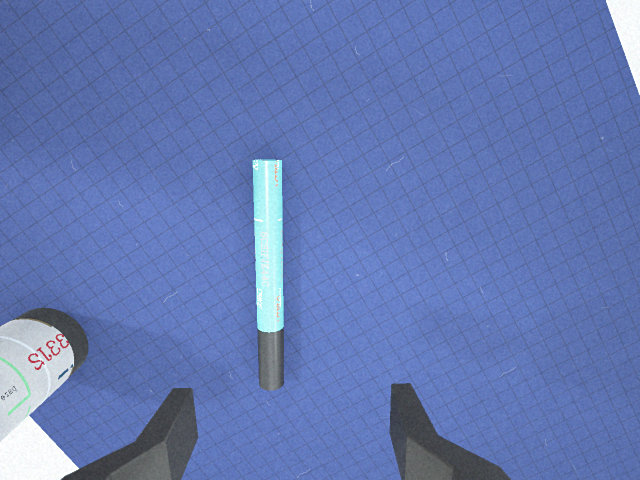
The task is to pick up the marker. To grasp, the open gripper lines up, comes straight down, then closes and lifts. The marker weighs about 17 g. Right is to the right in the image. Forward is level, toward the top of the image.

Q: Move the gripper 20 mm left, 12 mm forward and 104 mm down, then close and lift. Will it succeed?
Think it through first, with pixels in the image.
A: Open fingertips: (214, 275) and (324, 273)
Their height above the table: 6 mm
Way in: clear.
The fingers overlap it by 10 mm from their tips.
Width at the pads: 16 mm
Once gripped, the pads press on it head-on.
Weight: about 17 g
Center of mass: (269, 280), 3 mm horizontally from the middle of where it's gripped
The pads can hold that.
Answer: Yes.

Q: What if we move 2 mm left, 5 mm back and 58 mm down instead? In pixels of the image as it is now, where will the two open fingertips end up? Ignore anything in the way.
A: (228, 339) and (362, 336)

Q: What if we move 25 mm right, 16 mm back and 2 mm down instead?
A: (270, 448) and (456, 444)

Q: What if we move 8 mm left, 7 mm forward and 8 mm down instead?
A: (179, 380) and (364, 376)

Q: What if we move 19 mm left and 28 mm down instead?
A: (171, 365) and (332, 362)

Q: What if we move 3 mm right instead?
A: (205, 413) and (400, 409)

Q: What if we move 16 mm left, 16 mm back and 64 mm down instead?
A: (205, 353) and (333, 350)

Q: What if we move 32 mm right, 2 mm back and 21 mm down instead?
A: (293, 379) and (459, 376)
